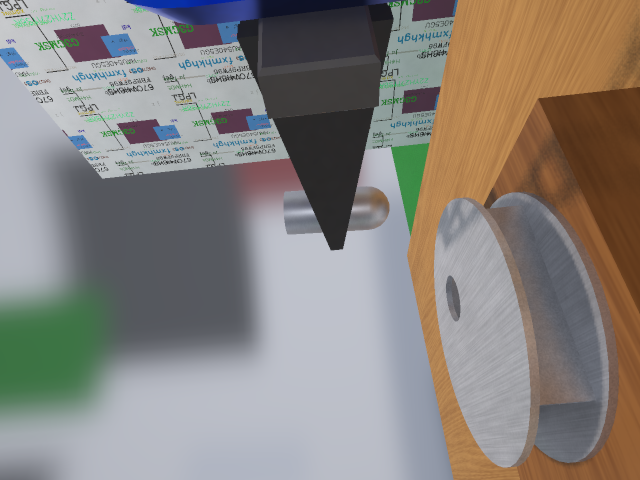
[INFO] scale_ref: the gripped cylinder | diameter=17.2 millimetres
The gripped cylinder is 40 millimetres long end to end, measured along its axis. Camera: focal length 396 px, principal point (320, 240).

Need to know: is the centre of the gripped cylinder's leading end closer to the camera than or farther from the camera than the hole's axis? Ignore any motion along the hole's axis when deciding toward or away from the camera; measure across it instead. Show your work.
Tip at (389, 206), hole at (452, 298)
Gap along the axis ≈ 21.8 mm
Pushed straight in, it lands at (444, 201)
Its miss has a component of 3.5 px closer to the camera
Scale that way ≈ 0.71 px/mm
Offset = 3.5 / 0.71 = 4.9 mm
=> closer
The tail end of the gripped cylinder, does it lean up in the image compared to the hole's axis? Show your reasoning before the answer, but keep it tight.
Tip at (389, 206)
30 mm back along its center line: (313, 211)
If it were straight, that would be at (313, 214)
The difference has a component of 3.2 px up in the image
At about 2.51 px/mm, that's 3.2 / 2.51 = 1.3 mm
Its tail end leans asin(1.3 / 30) = 2° that way, so its tip points down in the image
=> yes
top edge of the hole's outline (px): (450, 275)
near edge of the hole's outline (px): (459, 300)
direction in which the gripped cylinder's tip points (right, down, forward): [1.00, -0.06, -0.06]
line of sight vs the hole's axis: 75 deg
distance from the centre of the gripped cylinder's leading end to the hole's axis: 38.7 mm
